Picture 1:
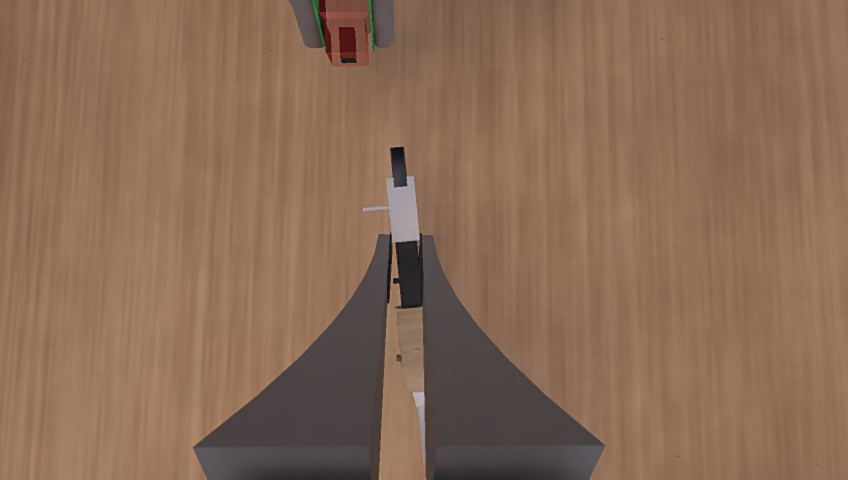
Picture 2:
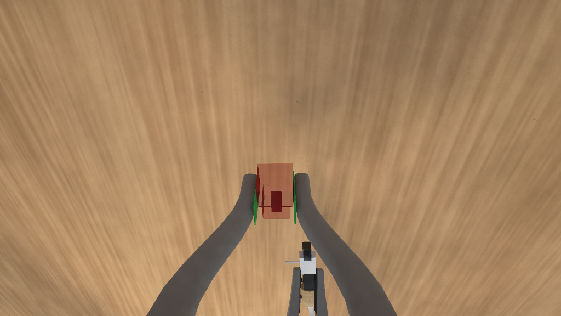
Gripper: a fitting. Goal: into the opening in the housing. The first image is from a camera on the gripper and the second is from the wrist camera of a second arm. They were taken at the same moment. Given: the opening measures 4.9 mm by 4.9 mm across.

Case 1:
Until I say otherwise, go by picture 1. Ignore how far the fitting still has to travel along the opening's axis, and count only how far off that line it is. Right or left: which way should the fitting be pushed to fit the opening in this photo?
It should be pushed to the left.
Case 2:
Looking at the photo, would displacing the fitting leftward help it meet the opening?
Yes
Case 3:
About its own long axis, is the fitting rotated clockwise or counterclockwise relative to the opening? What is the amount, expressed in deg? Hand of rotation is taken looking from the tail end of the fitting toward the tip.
Can't tell exactly from this view: somewhere between 21° clockwise and 8° counterclockwise. I'd look again from closer, or from another side.
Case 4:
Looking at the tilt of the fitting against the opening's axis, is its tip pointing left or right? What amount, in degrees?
Left, 3°
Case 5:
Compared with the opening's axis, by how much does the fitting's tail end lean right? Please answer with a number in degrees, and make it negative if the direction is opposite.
+3
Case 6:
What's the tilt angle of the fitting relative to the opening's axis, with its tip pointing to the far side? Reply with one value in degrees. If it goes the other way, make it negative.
+1
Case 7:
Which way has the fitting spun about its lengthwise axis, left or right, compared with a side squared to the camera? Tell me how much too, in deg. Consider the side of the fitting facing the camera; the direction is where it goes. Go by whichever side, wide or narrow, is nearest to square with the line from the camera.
Can't tell exactly from this view: somewhere between 27° left and 6° right. A closer look or another angle would help.
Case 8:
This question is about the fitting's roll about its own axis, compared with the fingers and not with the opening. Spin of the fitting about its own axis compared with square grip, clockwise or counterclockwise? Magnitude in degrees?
Can't tell exactly from this view: somewhere between 6° clockwise and 23° counterclockwise. I'd look again from closer, or from another side.
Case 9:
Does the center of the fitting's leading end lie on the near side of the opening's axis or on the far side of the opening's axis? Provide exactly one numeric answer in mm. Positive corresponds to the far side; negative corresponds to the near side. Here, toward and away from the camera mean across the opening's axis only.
-4.7
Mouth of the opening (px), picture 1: [348, 60]
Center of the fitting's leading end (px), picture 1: [397, 147]
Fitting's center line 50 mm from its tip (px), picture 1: [412, 301]
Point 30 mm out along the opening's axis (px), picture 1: [352, 154]
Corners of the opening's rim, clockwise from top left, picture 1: [339, 58], [355, 57], [357, 63], [341, 63]
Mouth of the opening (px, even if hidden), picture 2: [276, 207]
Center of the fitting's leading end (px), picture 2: [306, 245]
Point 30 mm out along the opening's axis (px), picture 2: [278, 240]
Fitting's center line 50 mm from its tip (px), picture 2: [309, 285]
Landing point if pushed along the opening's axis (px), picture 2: [308, 214]
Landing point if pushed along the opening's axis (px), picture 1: [393, 55]
